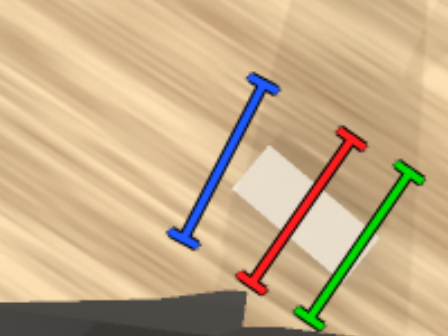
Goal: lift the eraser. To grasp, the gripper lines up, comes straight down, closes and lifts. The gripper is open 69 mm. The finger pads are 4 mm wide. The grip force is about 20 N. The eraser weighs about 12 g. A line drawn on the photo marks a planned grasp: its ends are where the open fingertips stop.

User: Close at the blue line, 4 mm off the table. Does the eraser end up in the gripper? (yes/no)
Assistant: no
